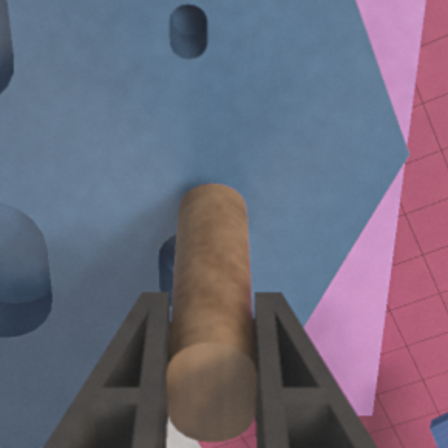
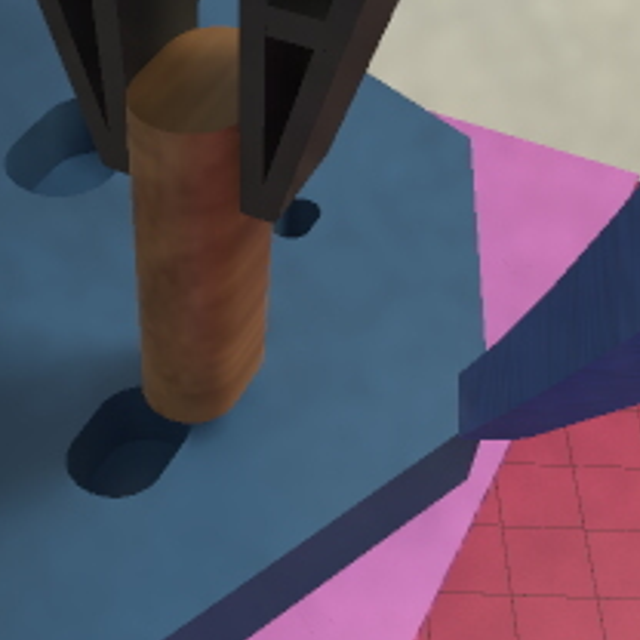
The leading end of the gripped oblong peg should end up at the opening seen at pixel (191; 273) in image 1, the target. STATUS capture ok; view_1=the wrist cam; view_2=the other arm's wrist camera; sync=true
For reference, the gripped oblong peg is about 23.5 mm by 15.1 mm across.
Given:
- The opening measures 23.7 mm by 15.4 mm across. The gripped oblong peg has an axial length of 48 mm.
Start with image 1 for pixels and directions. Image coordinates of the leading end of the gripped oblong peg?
(212, 228)
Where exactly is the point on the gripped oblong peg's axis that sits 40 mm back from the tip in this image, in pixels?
(211, 358)
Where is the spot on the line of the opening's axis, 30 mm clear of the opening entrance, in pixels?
(187, 366)
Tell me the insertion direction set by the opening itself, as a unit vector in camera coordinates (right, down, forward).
[0.00, -0.47, 0.88]
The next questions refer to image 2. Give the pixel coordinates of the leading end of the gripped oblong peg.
(204, 369)
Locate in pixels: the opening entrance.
(129, 440)
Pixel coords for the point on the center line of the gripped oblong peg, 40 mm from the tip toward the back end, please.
(205, 141)
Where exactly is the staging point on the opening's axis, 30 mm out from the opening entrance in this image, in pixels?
(117, 287)
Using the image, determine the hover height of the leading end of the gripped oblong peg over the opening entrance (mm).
3.8 mm
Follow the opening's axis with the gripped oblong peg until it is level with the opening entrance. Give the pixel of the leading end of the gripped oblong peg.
(204, 386)
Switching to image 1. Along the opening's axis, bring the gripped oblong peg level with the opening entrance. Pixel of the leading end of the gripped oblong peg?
(212, 218)
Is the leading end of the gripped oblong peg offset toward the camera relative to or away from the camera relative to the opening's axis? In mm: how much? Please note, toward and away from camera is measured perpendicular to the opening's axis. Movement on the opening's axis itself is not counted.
toward, 15.6 mm
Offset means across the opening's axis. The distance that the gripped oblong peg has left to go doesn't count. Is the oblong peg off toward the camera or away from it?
toward
